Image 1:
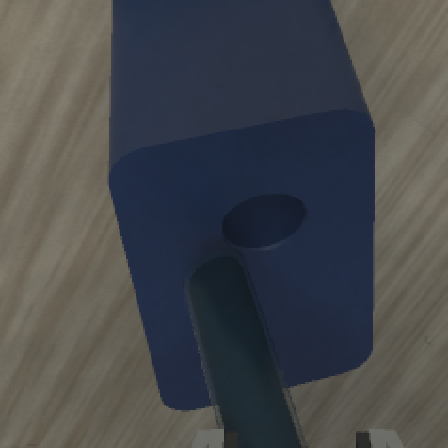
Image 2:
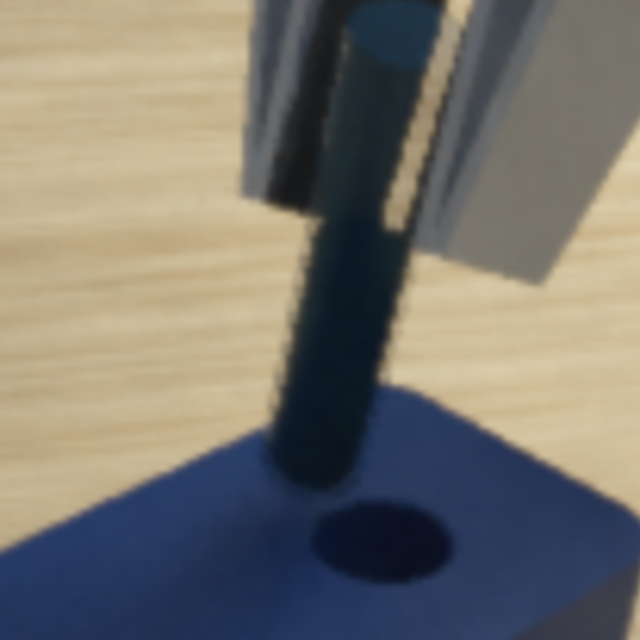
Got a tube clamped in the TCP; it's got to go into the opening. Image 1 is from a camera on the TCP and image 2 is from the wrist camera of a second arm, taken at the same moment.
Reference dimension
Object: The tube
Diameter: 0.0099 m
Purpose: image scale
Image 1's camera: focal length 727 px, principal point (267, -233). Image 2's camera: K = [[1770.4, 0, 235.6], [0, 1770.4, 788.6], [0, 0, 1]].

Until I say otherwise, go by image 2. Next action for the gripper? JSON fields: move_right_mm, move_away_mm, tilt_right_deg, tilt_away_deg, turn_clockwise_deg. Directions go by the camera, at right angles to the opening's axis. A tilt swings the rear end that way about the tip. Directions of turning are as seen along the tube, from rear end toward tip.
{"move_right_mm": 7.4, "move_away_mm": -4.6, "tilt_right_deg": -7, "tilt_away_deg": 9, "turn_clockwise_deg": 0}

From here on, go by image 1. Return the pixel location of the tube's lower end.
(212, 267)

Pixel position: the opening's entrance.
(264, 223)

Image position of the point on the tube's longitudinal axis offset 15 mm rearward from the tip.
(245, 381)

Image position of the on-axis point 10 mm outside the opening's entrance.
(276, 292)

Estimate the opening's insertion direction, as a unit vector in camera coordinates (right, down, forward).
[-0.17, -0.43, 0.88]

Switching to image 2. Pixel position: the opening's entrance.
(381, 539)

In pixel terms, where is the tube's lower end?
(309, 468)

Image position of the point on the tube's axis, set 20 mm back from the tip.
(350, 293)

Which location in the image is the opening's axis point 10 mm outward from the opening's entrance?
(392, 447)

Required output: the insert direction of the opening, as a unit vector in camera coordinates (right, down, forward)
[-0.04, 0.73, 0.68]

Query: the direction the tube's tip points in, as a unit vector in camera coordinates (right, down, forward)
[-0.14, 0.60, 0.79]

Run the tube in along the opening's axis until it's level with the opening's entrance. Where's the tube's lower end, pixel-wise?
(306, 504)

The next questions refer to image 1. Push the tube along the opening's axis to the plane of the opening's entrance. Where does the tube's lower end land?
(209, 240)
